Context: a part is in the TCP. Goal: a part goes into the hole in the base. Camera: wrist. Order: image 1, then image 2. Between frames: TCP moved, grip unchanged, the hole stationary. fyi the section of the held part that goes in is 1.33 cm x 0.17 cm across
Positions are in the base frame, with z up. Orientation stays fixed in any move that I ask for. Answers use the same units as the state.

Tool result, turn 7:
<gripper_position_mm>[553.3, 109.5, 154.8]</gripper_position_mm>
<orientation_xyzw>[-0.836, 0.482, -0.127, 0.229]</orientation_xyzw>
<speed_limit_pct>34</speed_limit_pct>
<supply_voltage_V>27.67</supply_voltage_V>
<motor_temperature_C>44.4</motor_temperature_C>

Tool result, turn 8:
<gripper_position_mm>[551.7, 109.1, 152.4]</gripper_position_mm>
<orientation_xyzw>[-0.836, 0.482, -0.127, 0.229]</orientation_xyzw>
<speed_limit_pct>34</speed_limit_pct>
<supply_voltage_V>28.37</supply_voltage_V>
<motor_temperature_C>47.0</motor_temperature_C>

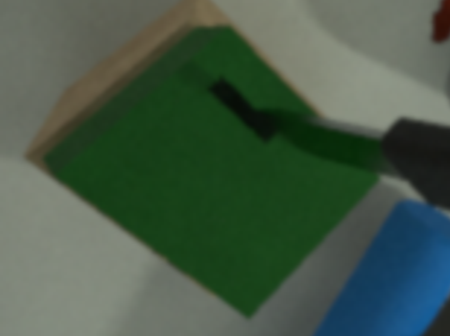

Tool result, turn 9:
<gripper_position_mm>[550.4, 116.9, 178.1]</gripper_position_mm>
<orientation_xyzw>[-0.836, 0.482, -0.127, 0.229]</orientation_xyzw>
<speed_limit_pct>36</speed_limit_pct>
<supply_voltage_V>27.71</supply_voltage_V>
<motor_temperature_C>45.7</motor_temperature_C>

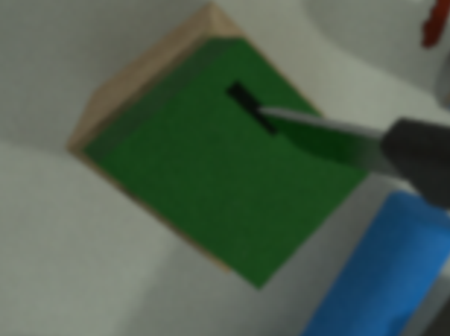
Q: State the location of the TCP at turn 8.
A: [551.7, 109.1, 152.4]

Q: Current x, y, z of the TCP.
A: [550.4, 116.9, 178.1]

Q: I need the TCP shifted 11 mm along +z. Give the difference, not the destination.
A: [0.0, 0.0, 11.0]
